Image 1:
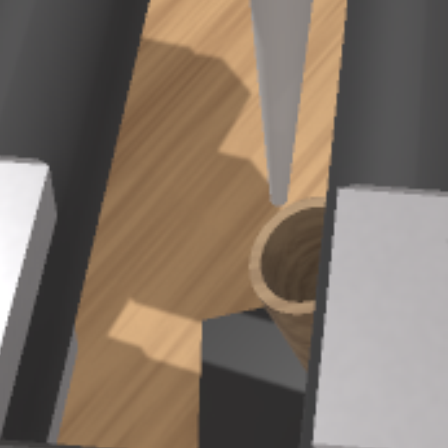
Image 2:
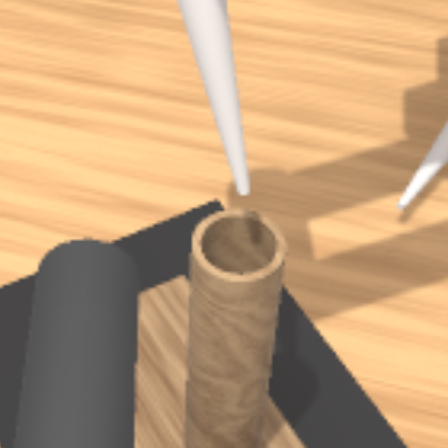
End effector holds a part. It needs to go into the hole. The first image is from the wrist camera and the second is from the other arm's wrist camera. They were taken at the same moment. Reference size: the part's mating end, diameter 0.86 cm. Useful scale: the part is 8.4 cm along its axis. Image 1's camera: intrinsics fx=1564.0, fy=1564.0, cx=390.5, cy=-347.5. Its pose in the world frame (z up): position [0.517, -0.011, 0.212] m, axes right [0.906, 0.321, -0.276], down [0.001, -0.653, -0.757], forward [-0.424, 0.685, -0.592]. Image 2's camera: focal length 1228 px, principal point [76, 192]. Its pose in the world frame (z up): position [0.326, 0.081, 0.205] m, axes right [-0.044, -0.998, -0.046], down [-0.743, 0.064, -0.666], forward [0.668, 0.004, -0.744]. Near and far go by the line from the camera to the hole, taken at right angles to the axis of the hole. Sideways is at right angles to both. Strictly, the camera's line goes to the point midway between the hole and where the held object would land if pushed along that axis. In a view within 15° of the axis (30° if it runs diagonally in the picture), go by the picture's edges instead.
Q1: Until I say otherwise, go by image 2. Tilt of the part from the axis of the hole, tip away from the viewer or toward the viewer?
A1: toward
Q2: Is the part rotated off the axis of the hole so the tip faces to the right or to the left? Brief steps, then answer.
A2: Tip at [244, 191]
20 mm back along its center line: [216, 65]
If it were straight, that would be at [253, 85]
The difference has a component of 38.5 px to the left
At about 7.88 px/mm, that's 38.5 / 7.88 = 4.9 mm
Its tail end leans asin(4.9 / 20) = 14° that way, so its tip points to the right
So: right
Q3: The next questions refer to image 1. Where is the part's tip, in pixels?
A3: [278, 199]
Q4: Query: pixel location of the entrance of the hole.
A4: [309, 253]
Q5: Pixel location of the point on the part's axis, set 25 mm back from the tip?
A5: [281, 26]
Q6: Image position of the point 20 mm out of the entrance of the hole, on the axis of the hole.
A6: [247, 147]
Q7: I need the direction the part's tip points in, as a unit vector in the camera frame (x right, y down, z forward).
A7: [-0.05, 0.84, 0.54]
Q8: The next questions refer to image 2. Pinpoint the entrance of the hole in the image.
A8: [238, 244]
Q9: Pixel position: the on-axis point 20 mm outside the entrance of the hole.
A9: [246, 148]
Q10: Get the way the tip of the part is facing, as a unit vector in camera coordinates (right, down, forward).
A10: [0.25, 0.82, 0.52]
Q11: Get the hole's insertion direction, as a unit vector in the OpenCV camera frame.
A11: [0.05, 0.67, 0.74]
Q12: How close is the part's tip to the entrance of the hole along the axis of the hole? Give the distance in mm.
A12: 11.0 mm
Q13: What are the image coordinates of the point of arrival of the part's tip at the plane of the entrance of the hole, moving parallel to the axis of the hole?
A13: [239, 242]
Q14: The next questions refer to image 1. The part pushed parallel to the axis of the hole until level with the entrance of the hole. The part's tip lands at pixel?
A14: [311, 256]
